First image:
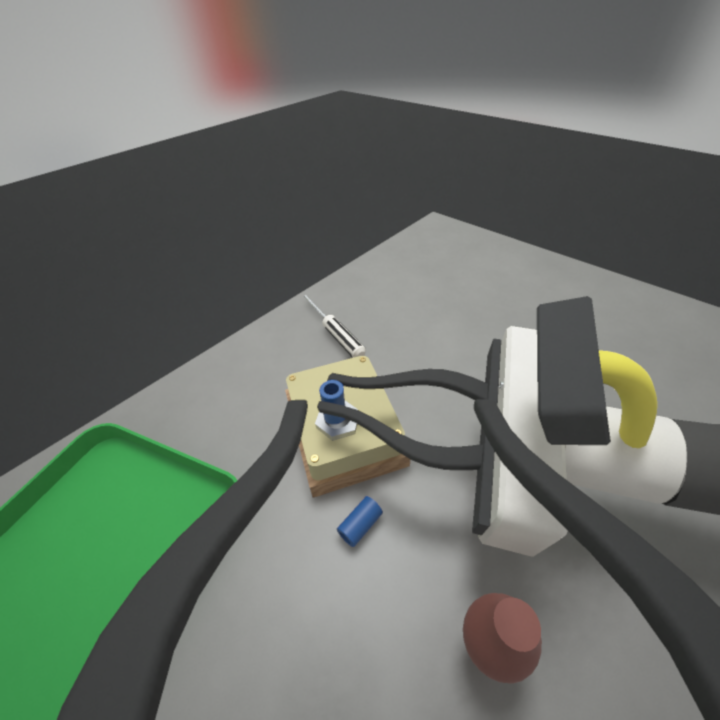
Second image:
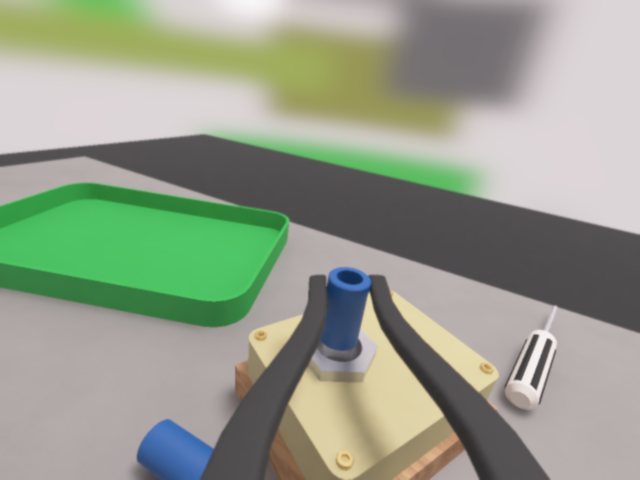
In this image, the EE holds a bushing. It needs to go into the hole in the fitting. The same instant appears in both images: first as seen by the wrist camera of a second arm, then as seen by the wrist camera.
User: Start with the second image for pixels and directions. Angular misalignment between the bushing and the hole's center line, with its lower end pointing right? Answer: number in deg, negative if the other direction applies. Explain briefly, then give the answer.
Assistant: Lower end at (338, 336)
30 mm back along its center line: (349, 277)
If it were straight, that would be at (349, 277)
The difference has a component of 0.5 px right
At about 2.56 px/mm, that's 0.5 / 2.56 = 0.2 mm
Its tail end leans asin(0.2 / 30) = 0° that way
Answer: 0
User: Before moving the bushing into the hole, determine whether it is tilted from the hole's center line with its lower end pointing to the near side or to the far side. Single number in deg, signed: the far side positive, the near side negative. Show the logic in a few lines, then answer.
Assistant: Lower end at (338, 336)
30 mm back along its center line: (349, 277)
If it were straight, that would be at (349, 277)
The difference has a component of 0.0 px to the far side
At about 1.31 px/mm, that's 0.0 / 1.31 = 0.0 mm
Its tail end leans asin(0.0 / 30) = 0° that way
Answer: 0
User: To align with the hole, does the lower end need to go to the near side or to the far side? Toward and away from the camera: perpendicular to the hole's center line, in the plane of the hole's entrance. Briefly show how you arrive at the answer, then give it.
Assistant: The second image: lower end at (338, 336), hole at (338, 344)
The first image: lower end at (334, 415), hole at (337, 417)
Let g be the gap along the axis, d the offset away from the second image's camera, and s the offset to the right in the second image
s ≈ -0.8 mm
In the second image it looks 3.0 mm out along the axis: 0.74 g + 0.67 d = 3.0
In the first image it looks -1.8 mm across the axis (right is positive): -0.83 d + 0.56 s = -1.8
Solving: g = 2.6 mm, d = 1.6 mm
Answer: near side
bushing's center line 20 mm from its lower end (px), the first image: (332, 398)
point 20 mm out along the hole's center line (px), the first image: (335, 400)
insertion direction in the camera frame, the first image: [0.03, 0.69, 0.72]
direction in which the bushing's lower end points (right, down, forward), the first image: [0.03, 0.70, 0.71]
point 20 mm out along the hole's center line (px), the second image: (346, 306)
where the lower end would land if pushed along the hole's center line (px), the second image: (337, 341)
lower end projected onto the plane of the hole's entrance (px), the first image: (335, 417)
